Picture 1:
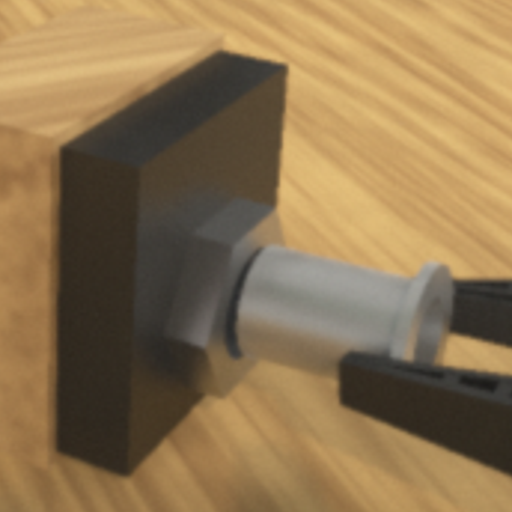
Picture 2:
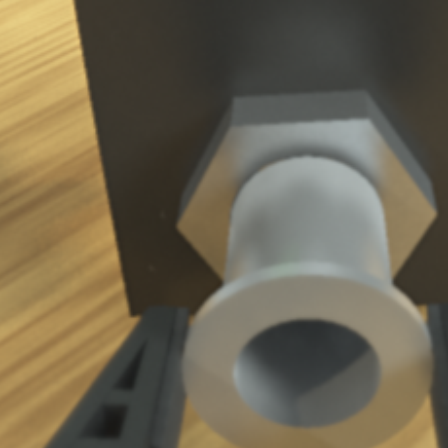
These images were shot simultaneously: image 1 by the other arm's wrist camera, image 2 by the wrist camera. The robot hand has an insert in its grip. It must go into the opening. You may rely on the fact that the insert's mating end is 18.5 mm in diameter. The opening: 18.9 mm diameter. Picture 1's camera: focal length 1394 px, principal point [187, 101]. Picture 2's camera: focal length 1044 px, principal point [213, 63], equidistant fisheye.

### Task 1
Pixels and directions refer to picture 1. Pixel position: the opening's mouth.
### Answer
[250, 303]
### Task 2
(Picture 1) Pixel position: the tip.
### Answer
[261, 300]
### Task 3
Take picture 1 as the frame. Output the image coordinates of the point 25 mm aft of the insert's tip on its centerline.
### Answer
[408, 338]
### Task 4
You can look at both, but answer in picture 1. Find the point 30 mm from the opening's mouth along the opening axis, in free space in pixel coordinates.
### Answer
[426, 356]
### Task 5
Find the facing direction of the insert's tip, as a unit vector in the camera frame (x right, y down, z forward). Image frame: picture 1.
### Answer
[-0.89, -0.17, 0.43]
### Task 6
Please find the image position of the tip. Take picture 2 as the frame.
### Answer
[307, 223]
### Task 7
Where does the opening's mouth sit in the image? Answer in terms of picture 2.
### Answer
[306, 221]
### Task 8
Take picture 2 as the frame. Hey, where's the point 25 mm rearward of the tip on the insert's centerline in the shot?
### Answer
[307, 356]
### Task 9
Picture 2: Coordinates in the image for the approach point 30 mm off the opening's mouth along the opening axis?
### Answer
[305, 391]
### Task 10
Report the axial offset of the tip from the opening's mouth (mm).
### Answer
1.9 mm
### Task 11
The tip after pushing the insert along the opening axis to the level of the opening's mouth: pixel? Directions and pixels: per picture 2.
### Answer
[307, 214]
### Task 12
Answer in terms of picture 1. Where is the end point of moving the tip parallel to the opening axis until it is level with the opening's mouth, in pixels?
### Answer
[251, 297]
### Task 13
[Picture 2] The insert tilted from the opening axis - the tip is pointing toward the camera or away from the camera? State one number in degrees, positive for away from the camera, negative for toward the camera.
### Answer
2
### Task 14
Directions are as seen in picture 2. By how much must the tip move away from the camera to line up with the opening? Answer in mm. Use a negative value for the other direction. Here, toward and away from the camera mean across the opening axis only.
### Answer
1.0
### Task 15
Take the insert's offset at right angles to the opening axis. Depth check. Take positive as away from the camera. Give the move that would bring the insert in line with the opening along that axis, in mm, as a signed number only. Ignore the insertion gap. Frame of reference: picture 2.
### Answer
+1.0
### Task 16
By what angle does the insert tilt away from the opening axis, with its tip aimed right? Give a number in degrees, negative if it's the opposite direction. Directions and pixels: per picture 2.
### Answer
0
